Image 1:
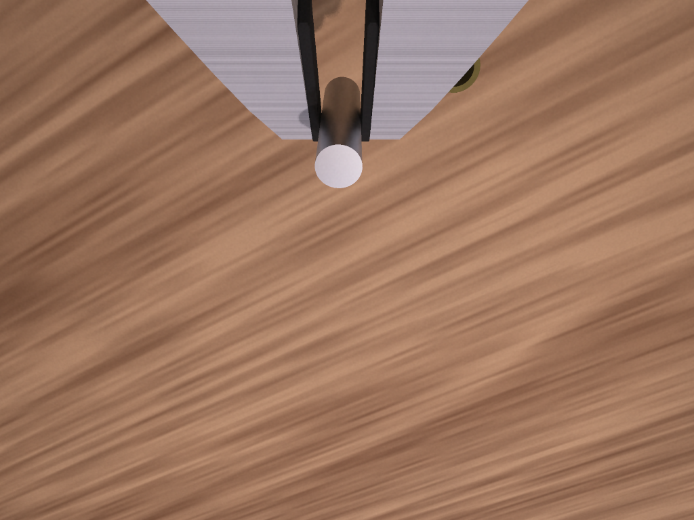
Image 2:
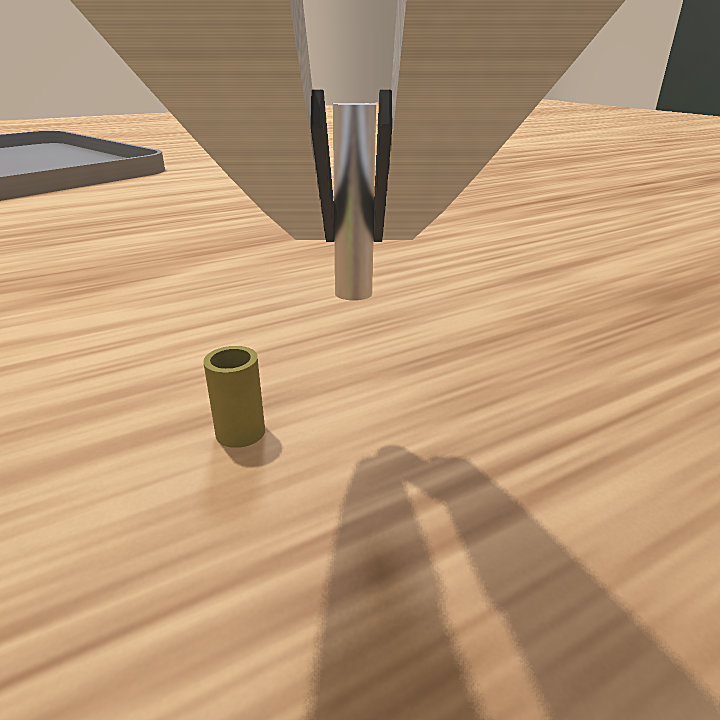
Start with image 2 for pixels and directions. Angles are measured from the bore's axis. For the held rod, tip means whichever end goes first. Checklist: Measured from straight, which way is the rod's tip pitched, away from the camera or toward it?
The tip is pitched 3.2° toward the camera.

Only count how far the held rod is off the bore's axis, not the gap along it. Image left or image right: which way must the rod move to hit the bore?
Image left

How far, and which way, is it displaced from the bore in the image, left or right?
22.4 mm right

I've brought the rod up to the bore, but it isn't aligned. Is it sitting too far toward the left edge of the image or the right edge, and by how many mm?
The right edge, 22.4 mm
